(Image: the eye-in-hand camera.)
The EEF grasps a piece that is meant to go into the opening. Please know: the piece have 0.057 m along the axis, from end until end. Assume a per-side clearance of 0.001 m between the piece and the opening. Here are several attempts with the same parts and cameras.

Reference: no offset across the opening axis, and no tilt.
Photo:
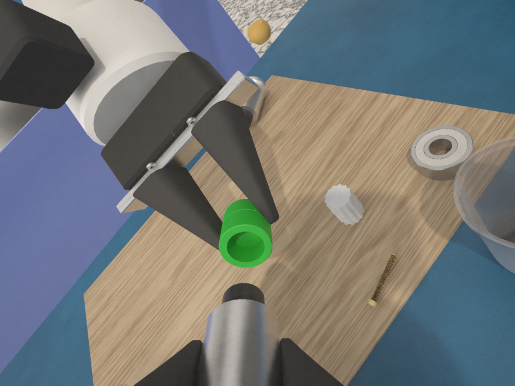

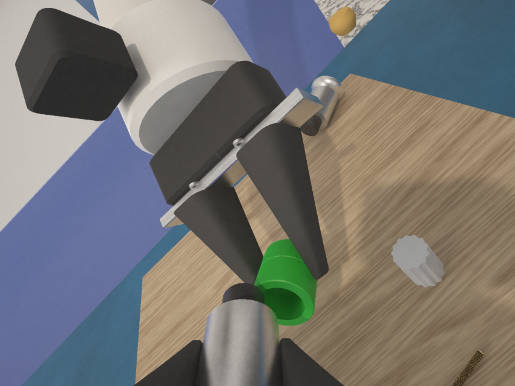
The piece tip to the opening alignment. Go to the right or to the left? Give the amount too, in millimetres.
Right, 14.6 mm
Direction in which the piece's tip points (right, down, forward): [-0.04, -0.41, 0.91]
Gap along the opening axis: 4.3 mm

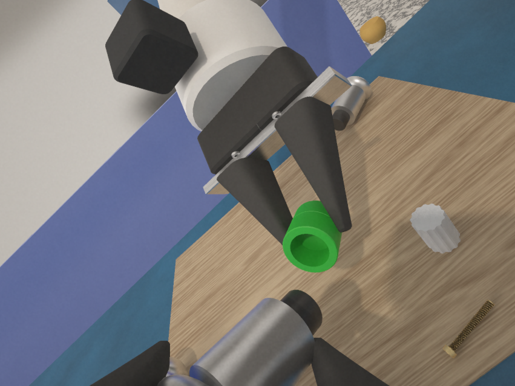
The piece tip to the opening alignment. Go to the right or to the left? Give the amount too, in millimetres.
Left, 4.4 mm
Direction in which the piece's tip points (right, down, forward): [0.64, -0.31, 0.71]
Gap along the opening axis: 28.4 mm

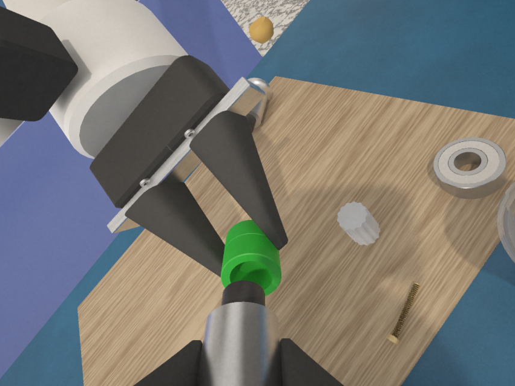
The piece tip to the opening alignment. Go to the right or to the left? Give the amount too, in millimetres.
Right, 2.7 mm
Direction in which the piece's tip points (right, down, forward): [-0.03, -0.53, 0.85]
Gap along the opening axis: 11.6 mm

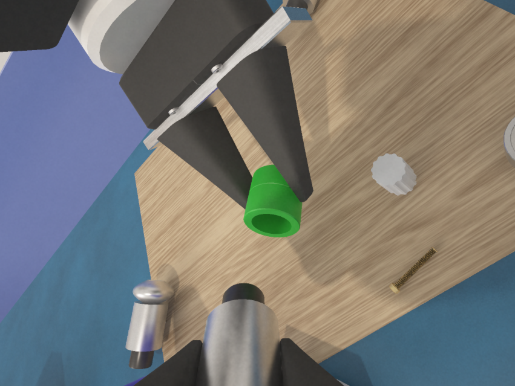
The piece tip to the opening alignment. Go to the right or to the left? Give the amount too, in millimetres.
Right, 5.9 mm
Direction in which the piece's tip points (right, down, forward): [-0.04, -0.41, 0.91]
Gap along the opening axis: 31.5 mm

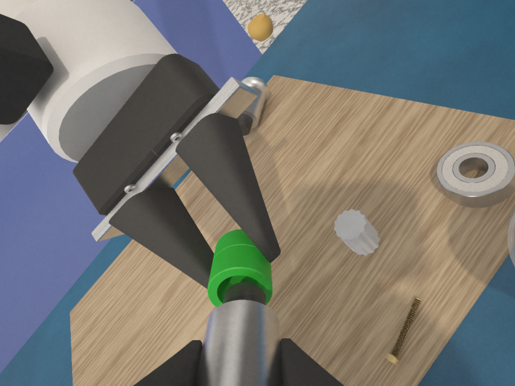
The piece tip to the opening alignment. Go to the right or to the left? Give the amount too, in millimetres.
Left, 1.9 mm
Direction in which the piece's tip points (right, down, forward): [-0.02, -0.44, 0.90]
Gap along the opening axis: 2.7 mm

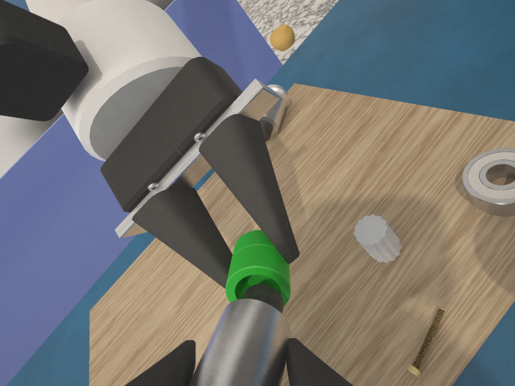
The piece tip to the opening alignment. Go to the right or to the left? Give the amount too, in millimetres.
Left, 2.5 mm
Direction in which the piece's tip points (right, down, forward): [0.23, -0.38, 0.90]
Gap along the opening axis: 2.6 mm
